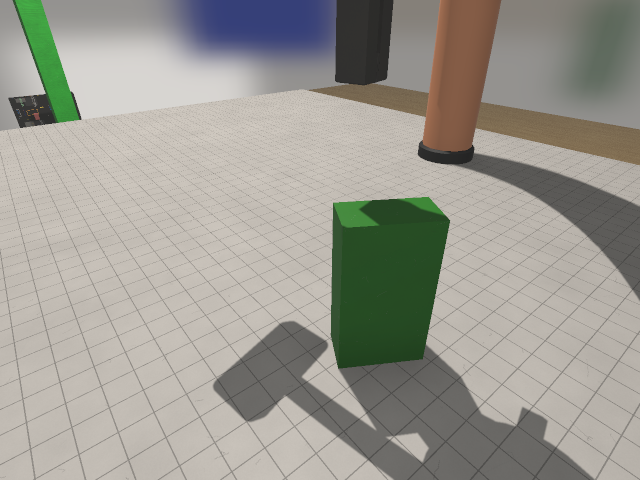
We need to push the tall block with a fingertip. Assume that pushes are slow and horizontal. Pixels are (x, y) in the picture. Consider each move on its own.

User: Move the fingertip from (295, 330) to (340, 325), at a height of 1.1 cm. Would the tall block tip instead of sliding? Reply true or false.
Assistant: false

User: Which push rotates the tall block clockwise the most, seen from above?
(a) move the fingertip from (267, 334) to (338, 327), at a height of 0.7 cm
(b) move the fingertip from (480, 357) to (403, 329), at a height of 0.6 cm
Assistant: (a)

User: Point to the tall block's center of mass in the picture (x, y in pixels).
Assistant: (381, 286)
